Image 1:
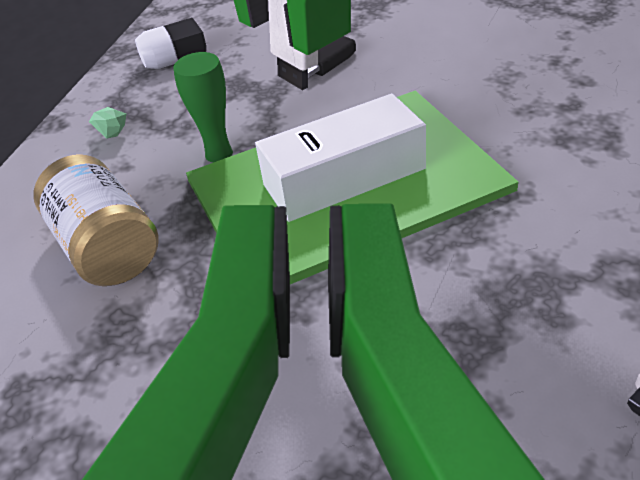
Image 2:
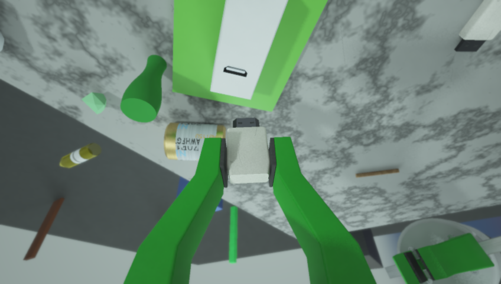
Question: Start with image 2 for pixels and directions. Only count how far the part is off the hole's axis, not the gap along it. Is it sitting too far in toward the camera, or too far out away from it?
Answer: Too far out away from it

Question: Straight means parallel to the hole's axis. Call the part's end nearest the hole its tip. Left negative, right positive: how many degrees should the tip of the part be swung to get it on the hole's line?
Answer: 2°

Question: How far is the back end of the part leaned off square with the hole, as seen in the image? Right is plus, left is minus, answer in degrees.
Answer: 2°

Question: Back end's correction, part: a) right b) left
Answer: b

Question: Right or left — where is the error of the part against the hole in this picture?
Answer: Right

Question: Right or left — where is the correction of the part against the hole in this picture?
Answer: Left

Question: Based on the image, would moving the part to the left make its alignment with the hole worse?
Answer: No

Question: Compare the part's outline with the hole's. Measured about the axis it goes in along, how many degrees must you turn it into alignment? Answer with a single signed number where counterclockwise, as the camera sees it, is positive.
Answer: -16 degrees

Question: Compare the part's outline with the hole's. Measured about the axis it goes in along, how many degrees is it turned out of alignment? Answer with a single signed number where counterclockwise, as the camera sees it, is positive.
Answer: +16 degrees

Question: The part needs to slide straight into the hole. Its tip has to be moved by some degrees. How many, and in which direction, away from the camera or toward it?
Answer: 6 degrees, toward the camera.

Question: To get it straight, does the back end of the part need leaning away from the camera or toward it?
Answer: Away from the camera
